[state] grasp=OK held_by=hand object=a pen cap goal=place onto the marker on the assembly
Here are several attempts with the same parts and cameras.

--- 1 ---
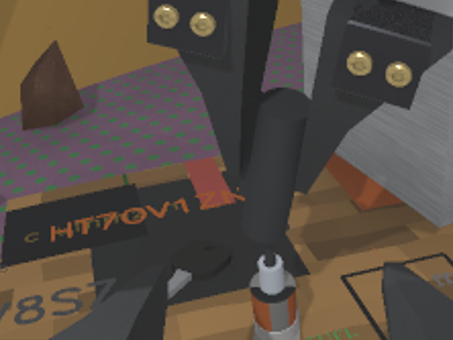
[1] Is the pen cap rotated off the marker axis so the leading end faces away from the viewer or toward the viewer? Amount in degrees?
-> Away, 3°
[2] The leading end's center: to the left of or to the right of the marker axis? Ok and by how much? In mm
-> Left, 1 mm
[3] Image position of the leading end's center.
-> (264, 226)
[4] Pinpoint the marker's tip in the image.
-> (268, 246)
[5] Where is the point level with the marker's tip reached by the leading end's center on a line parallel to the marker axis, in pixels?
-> (266, 252)

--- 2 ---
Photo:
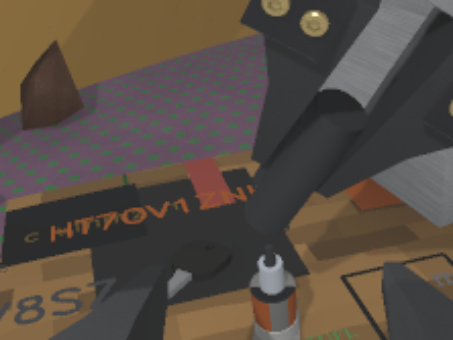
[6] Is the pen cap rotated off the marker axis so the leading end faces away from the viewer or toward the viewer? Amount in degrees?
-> Away, 11°
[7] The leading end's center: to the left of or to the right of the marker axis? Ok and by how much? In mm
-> 0 mm
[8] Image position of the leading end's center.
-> (265, 215)
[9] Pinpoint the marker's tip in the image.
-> (268, 246)
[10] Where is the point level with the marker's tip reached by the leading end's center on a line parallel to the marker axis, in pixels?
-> (270, 260)

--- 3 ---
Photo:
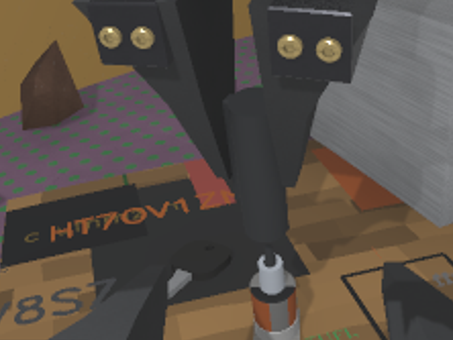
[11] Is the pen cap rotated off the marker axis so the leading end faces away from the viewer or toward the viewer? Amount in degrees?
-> 0°
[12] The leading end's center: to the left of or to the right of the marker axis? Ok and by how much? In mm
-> 0 mm
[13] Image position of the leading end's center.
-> (266, 226)
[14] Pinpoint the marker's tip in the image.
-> (268, 246)
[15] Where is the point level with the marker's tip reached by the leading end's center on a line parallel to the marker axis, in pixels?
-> (268, 246)

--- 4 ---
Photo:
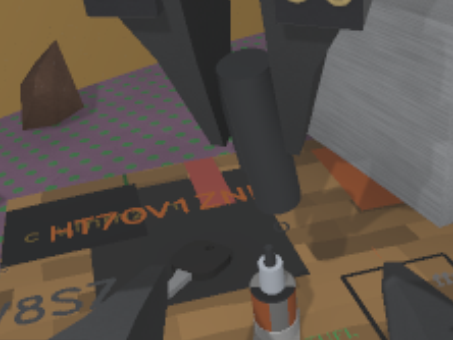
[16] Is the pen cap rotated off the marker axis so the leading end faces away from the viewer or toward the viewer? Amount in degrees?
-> Away, 1°
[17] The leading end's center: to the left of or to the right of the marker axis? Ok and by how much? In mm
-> Right, 4 mm
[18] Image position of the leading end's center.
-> (278, 198)
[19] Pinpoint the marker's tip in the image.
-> (268, 246)
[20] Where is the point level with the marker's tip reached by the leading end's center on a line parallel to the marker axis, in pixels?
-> (282, 252)

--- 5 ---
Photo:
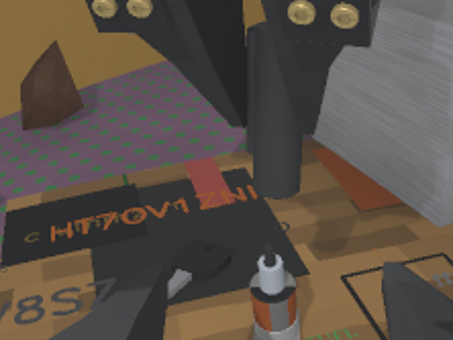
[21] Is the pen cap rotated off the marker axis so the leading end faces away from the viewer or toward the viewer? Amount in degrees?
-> Toward, 15°
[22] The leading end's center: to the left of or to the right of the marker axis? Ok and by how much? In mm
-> Right, 4 mm
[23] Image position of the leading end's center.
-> (276, 188)
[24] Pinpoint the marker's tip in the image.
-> (268, 246)
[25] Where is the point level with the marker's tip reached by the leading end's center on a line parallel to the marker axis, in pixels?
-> (281, 250)
